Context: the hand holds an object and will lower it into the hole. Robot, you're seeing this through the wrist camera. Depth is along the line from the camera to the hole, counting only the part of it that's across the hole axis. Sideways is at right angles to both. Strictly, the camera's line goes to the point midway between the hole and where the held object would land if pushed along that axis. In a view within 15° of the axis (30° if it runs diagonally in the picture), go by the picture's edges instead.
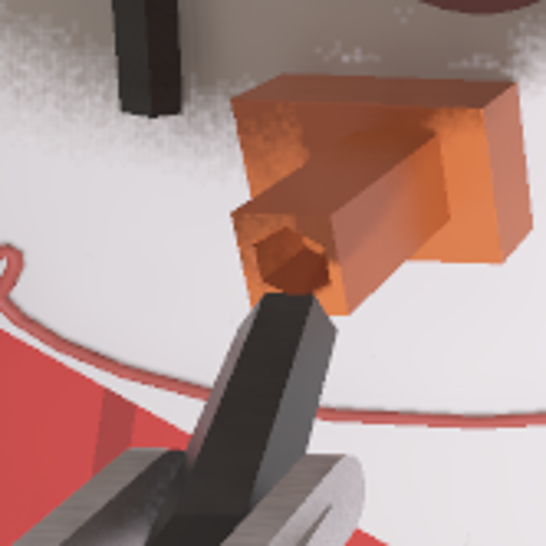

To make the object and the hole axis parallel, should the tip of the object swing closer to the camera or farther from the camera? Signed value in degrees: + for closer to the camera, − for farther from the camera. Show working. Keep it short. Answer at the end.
Tip at (289, 328)
50 mm back along its center line: (222, 522)
If it were straight, that would be at (48, 541)
The difference has a component of 102.8 px closer to the camera
At about 7.61 px/mm, that's 102.8 / 7.61 = 13.5 mm
Its back end leans asin(13.5 / 50) = 16° that way, so its tip points farther from the camera
So: +16

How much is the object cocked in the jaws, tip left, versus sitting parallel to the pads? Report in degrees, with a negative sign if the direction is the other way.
+19

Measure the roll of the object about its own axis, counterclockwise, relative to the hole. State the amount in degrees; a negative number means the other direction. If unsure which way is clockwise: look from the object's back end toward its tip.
+20

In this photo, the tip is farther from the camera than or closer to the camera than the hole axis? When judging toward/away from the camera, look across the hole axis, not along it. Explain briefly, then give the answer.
Tip at (289, 328), hole at (290, 265)
Gap along the axis ≈ 28.1 mm
Pushed straight in, it lands at (375, 252)
Its miss has a component of 68.3 px closer to the camera
Scale that way ≈ 5.29 px/mm
Offset = 68.3 / 5.29 = 12.9 mm
So: closer
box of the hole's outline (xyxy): [252, 230, 328, 299]
